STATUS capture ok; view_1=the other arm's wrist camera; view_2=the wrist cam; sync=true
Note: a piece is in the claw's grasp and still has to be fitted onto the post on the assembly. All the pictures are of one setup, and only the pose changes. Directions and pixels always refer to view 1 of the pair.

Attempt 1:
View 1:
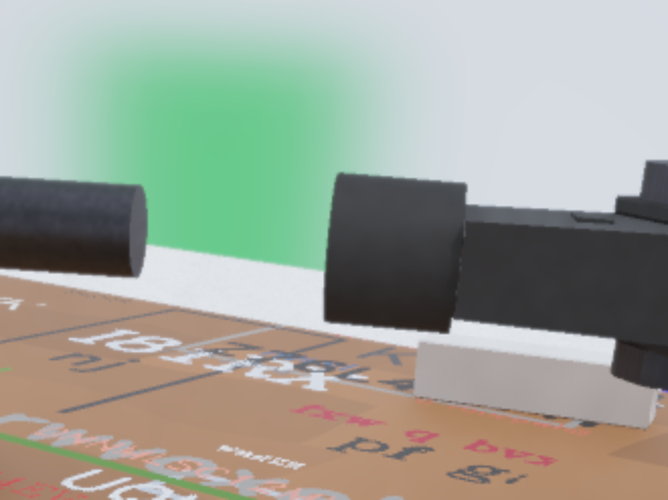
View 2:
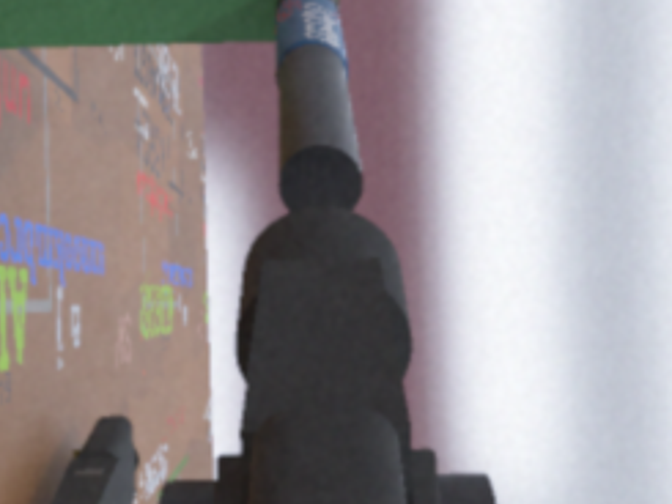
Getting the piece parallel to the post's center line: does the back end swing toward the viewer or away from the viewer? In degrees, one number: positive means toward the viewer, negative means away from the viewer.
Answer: 0.5

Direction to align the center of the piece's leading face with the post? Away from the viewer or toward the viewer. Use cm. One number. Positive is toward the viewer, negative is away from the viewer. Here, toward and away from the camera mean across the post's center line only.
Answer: 0.19

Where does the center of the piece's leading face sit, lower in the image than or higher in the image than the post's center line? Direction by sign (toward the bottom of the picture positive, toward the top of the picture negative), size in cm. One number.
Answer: 0.04
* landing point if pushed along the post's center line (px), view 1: (141, 235)
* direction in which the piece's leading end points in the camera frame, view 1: [-0.99, -0.11, 0.07]

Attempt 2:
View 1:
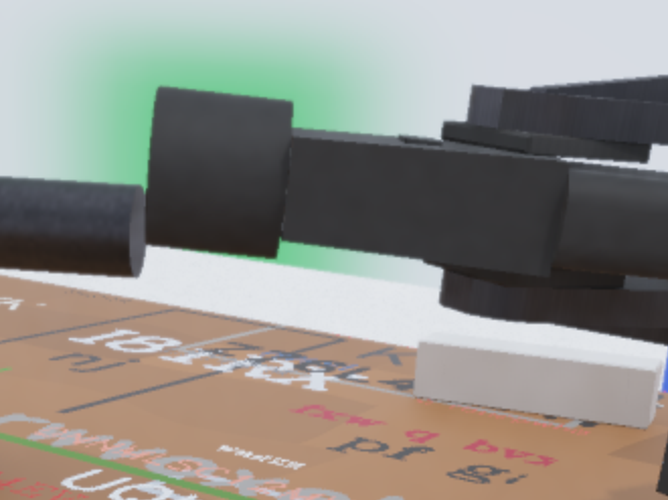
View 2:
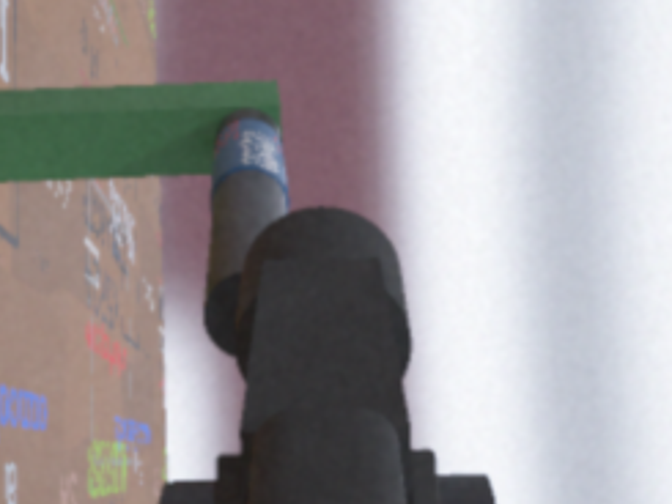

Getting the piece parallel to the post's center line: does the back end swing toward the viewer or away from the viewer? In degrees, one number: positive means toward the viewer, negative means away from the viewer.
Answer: 8.2

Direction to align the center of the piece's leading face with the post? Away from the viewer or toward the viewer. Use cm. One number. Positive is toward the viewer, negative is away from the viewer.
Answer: -0.64

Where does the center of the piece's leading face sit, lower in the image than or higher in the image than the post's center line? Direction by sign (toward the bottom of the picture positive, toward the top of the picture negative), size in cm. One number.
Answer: -0.82
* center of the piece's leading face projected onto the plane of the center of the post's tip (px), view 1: (131, 165)
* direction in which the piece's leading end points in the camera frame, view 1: [-0.99, -0.09, -0.06]
